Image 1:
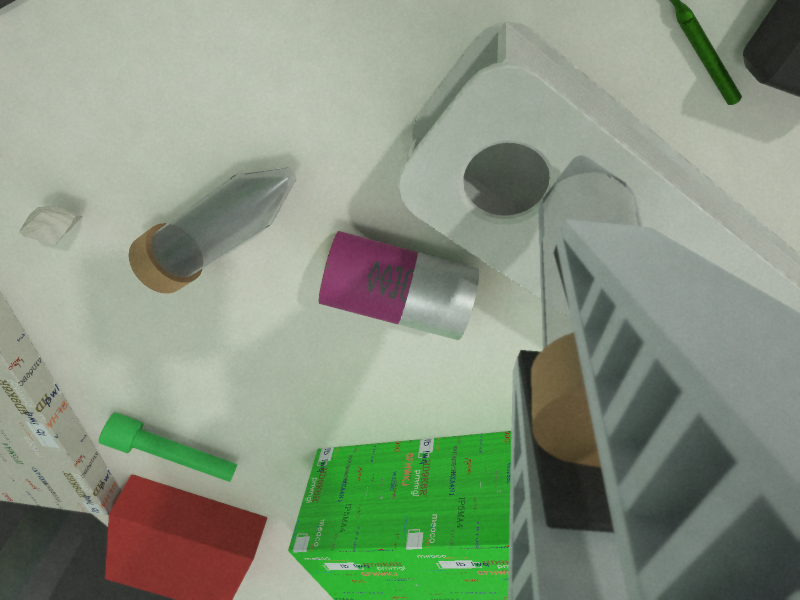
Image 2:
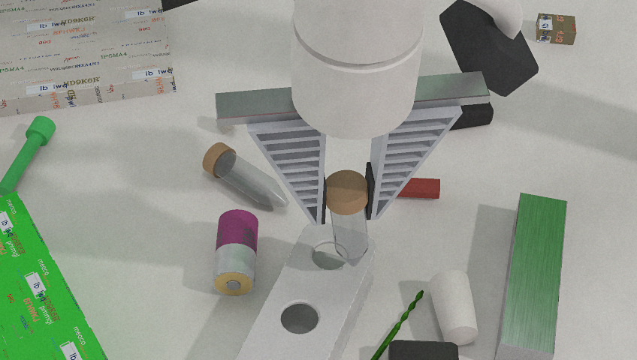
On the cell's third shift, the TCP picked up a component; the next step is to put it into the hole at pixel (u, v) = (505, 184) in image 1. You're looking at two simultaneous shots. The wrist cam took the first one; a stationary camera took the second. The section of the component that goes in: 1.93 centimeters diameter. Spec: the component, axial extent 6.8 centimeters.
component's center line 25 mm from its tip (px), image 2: (350, 237)
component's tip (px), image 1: (580, 164)
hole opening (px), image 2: (329, 254)

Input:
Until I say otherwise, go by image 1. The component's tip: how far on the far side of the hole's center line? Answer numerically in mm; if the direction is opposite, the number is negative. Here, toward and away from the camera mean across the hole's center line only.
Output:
-7
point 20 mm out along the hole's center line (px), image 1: (505, 229)
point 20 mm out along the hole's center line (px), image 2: (330, 233)

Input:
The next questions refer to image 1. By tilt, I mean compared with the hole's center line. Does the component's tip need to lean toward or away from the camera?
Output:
It needs to lean away from the camera.

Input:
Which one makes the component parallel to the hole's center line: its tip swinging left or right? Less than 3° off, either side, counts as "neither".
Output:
neither
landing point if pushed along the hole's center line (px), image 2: (353, 271)
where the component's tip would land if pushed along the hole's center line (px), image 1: (577, 149)

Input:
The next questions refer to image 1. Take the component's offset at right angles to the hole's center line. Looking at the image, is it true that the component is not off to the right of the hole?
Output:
No
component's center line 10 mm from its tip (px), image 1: (583, 191)
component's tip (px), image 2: (353, 263)

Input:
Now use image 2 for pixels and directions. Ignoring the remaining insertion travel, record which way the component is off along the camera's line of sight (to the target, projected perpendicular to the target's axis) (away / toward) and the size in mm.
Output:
Toward, 12 mm

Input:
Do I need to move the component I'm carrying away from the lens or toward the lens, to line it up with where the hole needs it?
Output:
I need to move it away from the lens.
